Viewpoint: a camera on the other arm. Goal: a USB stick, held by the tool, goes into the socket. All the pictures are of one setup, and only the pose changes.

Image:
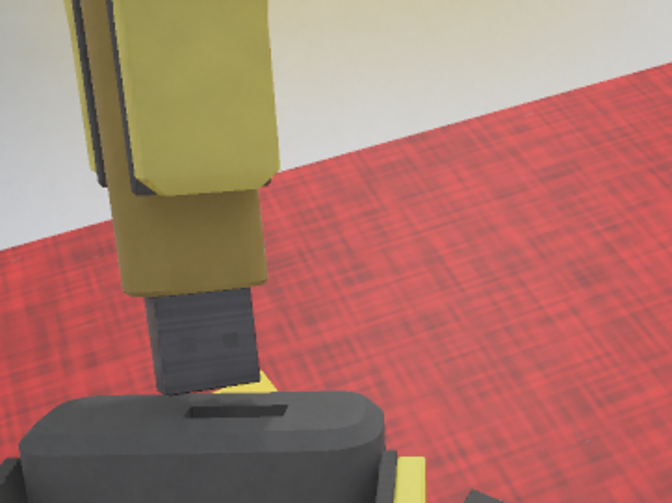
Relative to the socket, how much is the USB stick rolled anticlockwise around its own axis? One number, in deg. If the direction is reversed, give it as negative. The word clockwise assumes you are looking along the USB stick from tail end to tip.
32
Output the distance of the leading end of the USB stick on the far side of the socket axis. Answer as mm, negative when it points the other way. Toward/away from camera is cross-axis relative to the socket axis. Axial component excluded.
2

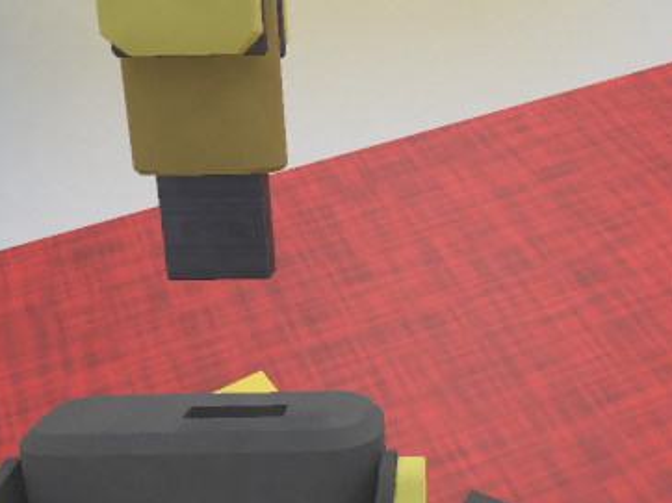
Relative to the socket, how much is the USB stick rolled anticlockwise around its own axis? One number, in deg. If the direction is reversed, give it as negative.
0
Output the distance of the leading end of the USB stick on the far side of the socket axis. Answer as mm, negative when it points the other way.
0
